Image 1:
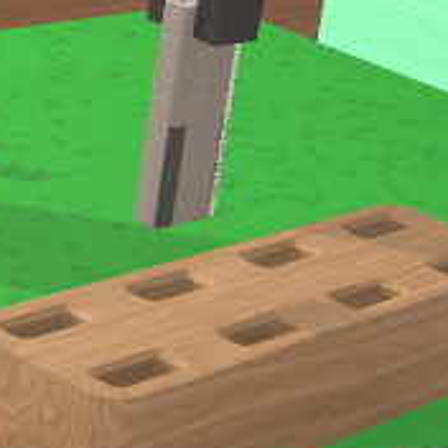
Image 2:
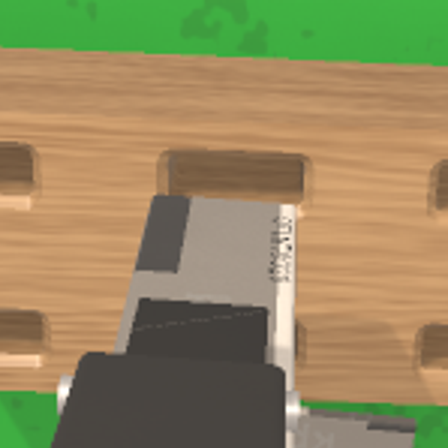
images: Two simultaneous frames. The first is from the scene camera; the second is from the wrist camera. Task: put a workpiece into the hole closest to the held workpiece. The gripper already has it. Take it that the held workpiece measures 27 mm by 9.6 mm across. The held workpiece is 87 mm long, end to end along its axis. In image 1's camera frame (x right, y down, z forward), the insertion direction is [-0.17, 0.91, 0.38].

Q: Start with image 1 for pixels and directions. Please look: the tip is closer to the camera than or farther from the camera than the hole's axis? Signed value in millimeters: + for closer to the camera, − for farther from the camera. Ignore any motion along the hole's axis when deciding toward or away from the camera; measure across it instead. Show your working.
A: Image 1: tip at (173, 219), hole at (170, 285)
Image 2: tip at (223, 220), hole at (235, 184)
Let g be the gap along the axis, d the offset away from image 1's camera, and s the offset to the right in image 1
s ≈ -1.9 mm
In image 1 it looks 20.2 mm out along the axis: 0.93 g + 0.37 d = 20.2
In image 2 it looks 7.1 mm out along the axis: 0.38 g - 0.65 d + 0.66 s = 7.1
Solving: g = 21.8 mm, d = -0.1 mm
So: 0.1

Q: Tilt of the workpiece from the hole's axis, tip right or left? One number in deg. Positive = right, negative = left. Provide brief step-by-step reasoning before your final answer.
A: Tip at (173, 219)
50 mm back along its center line: (197, 64)
If it were straight, that would be at (197, 64)
The difference has a component of 0.0 px left
At about 3.34 px/mm, that's 0.0 / 3.34 = 0.0 mm
Its back end leans asin(0.0 / 50) = 0° that way
So: 0

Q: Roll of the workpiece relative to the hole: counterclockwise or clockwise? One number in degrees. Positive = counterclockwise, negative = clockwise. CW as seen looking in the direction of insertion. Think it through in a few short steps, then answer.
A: Across its tip, its midline runs from (165, 215) to (182, 223)
Matched to the hole, that would run from (164, 215) to (183, 223)
So it's rolled about 2° clockwise
So: -2

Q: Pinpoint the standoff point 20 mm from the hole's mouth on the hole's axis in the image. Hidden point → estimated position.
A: (179, 225)

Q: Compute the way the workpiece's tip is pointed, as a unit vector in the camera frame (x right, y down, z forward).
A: [-0.17, 0.91, 0.38]

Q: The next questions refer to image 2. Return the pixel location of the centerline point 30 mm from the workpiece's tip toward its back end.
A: (214, 293)

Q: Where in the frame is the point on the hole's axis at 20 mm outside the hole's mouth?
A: (230, 224)

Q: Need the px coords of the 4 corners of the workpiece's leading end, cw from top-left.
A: (156, 196), (291, 207), (288, 244), (155, 234)

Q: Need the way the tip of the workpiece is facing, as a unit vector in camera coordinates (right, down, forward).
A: [-0.01, -0.50, 0.87]

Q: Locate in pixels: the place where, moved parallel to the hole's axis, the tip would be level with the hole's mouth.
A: (229, 177)

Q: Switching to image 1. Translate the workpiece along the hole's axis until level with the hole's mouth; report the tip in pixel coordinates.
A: (164, 284)
